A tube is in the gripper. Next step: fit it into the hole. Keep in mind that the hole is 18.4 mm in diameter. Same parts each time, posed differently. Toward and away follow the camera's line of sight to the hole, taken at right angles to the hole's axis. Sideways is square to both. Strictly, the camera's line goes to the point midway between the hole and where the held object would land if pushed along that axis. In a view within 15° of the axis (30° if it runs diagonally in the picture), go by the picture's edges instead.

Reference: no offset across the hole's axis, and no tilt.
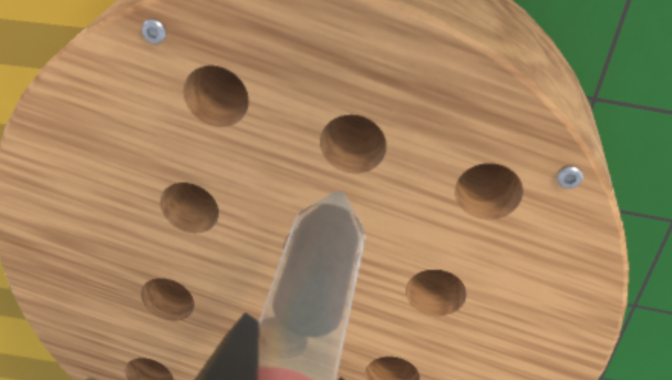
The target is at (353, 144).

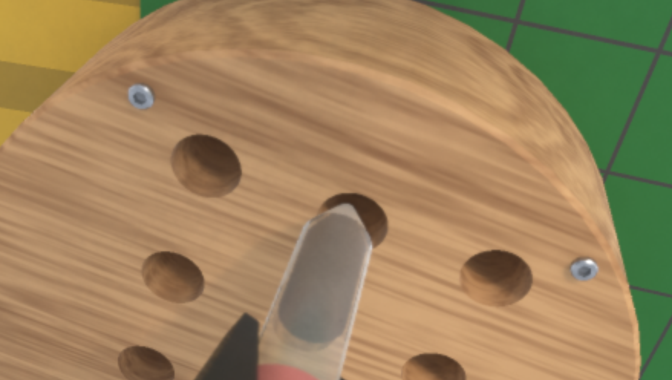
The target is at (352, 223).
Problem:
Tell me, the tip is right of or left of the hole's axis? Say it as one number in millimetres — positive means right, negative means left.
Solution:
-2

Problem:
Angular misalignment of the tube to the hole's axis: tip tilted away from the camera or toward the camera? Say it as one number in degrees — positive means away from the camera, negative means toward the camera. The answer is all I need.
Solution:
2
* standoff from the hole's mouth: 3 mm

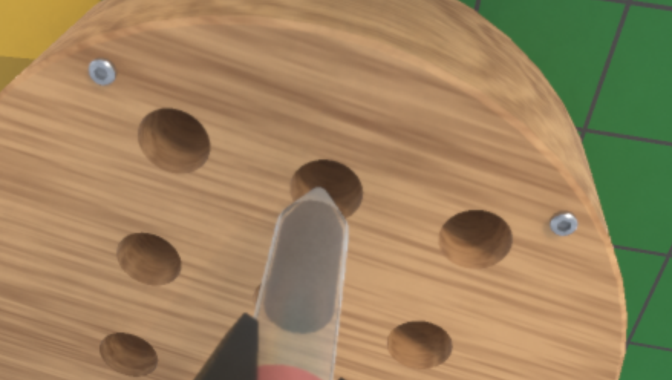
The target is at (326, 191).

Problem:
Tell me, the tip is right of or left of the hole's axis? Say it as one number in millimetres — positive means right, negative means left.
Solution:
-2

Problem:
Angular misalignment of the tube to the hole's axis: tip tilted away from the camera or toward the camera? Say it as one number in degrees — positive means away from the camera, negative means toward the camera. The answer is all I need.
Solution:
0
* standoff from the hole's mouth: 3 mm

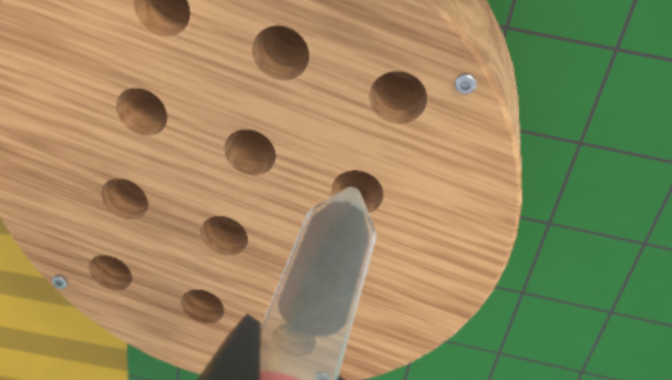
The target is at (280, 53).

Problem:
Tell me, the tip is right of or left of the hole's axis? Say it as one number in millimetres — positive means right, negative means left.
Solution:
33

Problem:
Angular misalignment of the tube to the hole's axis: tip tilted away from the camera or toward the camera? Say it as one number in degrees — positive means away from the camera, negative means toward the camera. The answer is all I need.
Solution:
-2
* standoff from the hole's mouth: 66 mm

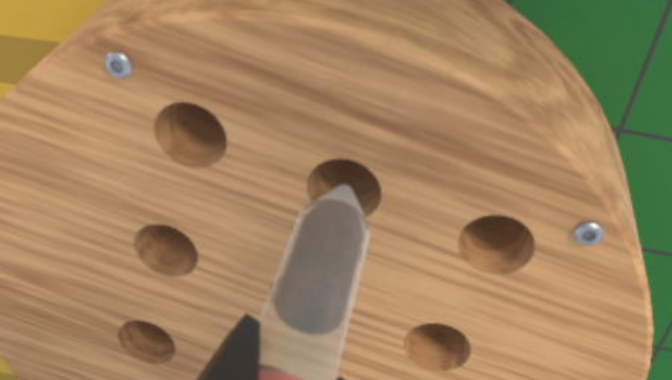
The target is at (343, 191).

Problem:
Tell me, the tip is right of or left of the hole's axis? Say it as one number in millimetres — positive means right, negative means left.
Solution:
0

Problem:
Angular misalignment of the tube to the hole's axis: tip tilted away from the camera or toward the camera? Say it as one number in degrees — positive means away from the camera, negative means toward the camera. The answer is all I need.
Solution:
0
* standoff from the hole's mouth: 0 mm

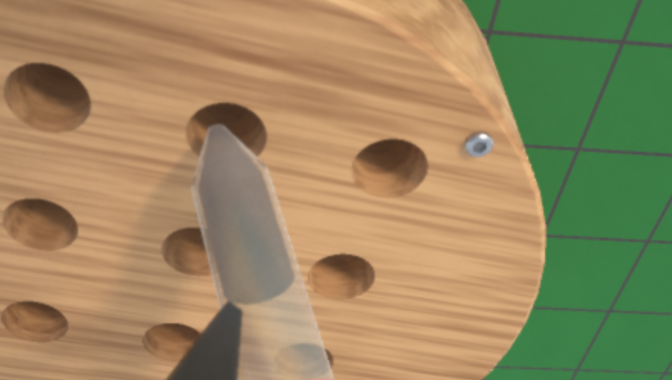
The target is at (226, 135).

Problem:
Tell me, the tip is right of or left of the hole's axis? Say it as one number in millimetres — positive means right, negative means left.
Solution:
-2

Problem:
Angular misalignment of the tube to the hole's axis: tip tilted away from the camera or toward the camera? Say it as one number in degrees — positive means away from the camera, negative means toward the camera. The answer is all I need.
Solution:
-9
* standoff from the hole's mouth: 1 mm

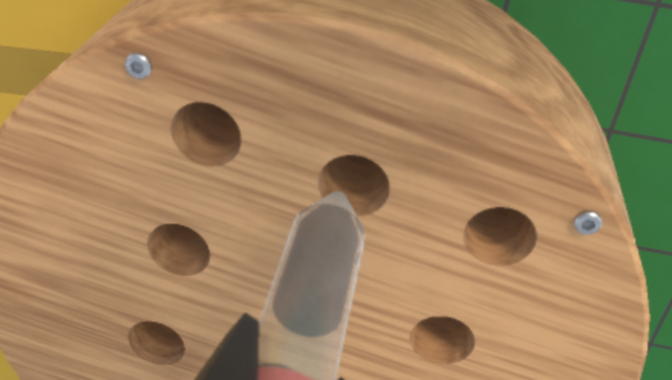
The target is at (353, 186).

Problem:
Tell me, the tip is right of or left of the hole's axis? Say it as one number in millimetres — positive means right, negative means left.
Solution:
-3

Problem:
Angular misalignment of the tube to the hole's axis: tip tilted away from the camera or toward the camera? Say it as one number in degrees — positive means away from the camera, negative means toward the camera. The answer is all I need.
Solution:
0
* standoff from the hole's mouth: 8 mm

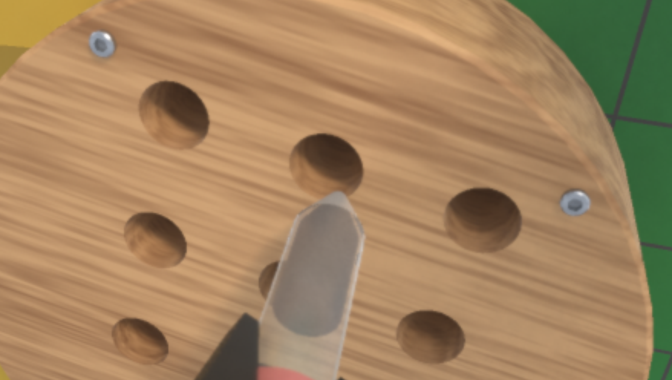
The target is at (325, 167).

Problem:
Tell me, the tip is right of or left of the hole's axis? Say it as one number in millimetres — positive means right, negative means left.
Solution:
6

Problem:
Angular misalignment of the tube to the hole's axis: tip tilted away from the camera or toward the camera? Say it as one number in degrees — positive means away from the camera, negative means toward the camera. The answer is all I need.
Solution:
-1
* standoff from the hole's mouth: 1 mm
